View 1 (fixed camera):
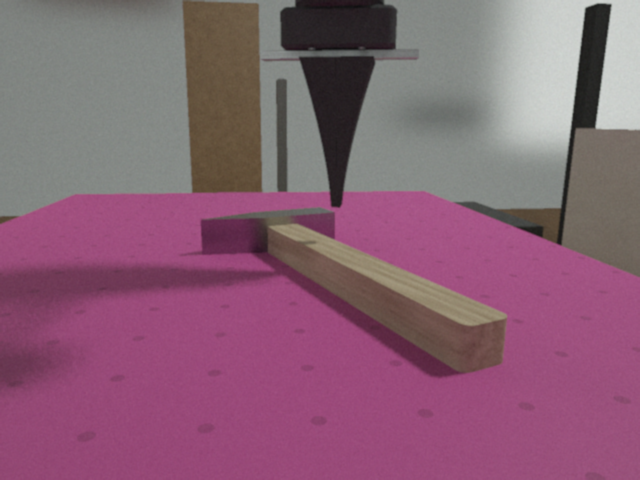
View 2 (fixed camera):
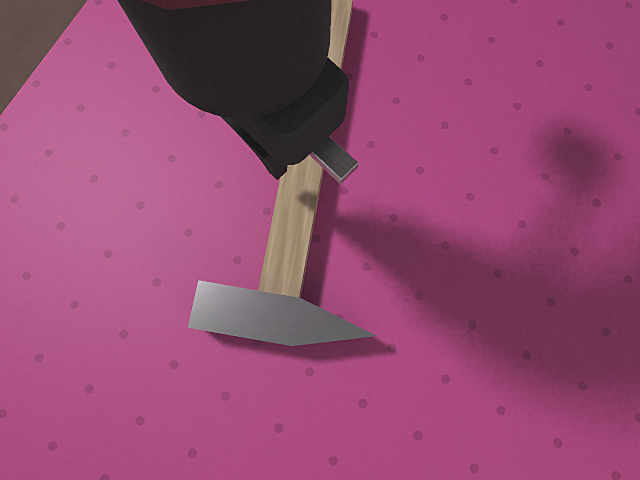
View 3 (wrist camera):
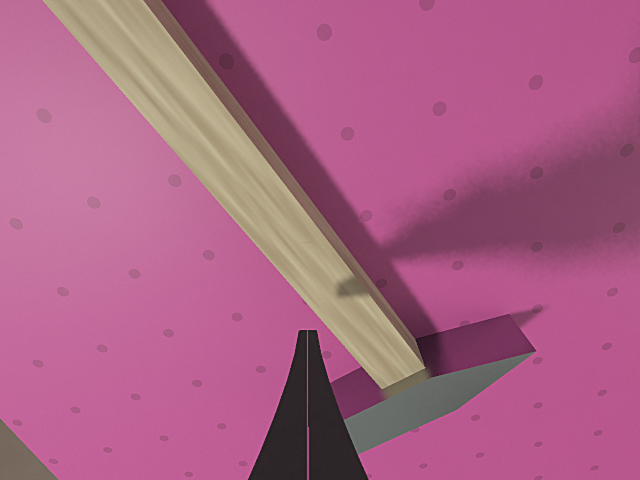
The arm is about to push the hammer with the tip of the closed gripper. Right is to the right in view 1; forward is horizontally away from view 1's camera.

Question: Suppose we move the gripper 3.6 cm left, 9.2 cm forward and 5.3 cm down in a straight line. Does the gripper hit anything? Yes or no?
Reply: Yes
